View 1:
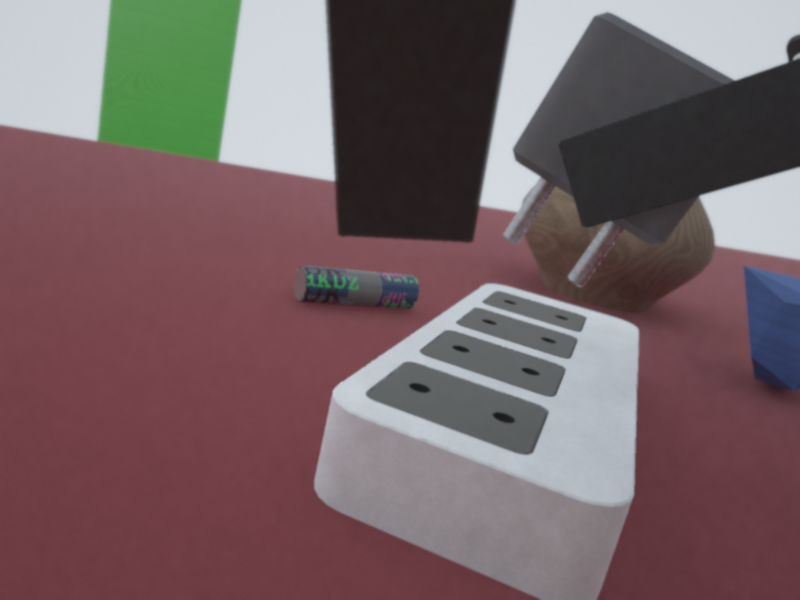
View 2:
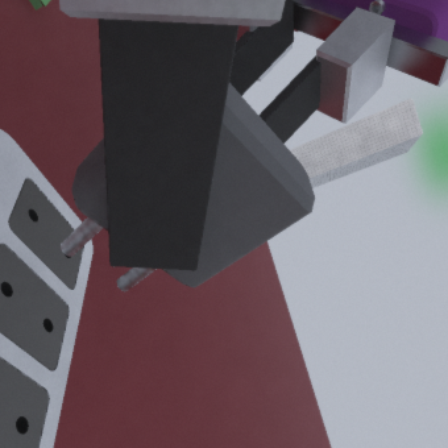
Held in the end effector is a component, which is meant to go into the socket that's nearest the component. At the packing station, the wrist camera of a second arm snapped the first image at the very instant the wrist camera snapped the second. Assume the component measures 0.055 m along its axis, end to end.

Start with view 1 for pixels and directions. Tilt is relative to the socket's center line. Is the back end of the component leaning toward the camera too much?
Yes
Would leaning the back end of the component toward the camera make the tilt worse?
Yes
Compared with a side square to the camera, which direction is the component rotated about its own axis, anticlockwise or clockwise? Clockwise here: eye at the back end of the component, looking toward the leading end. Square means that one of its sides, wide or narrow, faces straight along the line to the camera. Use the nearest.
clockwise
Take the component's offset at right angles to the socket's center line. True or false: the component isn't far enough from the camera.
True
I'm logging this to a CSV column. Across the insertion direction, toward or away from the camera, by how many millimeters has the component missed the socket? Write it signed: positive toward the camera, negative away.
1
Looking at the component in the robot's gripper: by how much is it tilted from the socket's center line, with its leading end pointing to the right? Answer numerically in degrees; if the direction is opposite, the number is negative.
-18
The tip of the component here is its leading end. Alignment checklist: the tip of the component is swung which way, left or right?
left
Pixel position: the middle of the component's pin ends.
[541, 261]
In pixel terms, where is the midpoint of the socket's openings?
[495, 360]
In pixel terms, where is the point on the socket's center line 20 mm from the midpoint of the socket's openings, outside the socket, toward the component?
[514, 287]
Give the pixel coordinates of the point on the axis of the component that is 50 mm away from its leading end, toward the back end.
[668, 75]
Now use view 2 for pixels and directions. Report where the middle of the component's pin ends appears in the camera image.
[95, 268]
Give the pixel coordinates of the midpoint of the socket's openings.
[28, 308]
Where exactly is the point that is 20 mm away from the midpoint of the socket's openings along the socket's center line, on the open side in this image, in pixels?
[80, 289]
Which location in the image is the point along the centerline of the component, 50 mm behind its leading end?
[242, 144]
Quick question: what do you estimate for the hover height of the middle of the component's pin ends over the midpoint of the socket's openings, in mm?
28 mm
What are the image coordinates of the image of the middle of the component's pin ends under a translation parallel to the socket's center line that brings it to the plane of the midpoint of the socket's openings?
[18, 298]
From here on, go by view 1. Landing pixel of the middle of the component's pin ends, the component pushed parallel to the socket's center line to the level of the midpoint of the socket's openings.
[512, 366]
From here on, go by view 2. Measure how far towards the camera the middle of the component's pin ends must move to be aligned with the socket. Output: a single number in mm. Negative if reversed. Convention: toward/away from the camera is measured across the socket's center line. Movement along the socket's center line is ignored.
-3
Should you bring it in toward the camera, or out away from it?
Out away from it
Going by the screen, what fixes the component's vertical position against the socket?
Bring it lower
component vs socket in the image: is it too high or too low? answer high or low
high
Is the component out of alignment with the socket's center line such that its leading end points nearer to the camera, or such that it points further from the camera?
further
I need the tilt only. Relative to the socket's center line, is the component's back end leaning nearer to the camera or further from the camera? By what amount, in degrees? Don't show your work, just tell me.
nearer, 11°
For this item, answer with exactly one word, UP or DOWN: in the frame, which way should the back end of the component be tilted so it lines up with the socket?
DOWN
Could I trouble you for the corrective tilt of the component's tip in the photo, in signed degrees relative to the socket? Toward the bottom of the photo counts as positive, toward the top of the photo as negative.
-15°
